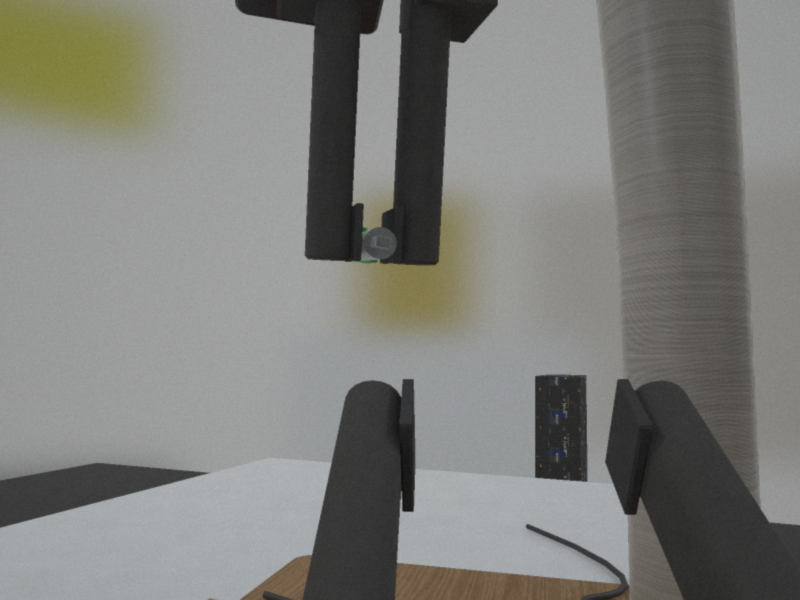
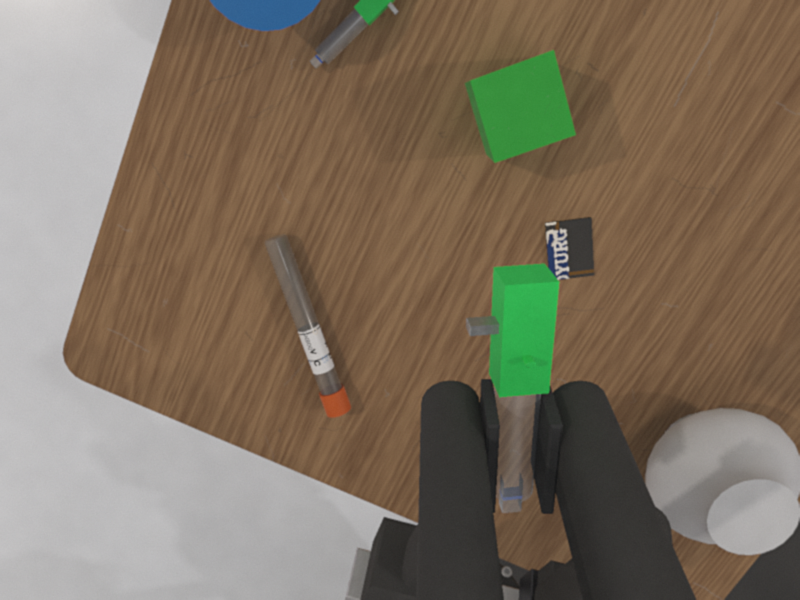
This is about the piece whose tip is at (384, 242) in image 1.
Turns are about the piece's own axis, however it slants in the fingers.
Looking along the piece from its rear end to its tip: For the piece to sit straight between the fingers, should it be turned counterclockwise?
No
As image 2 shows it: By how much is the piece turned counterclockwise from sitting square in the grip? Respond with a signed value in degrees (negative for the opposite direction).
+8.6
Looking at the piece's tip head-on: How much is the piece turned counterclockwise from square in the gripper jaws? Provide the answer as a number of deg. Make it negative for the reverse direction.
-8.6
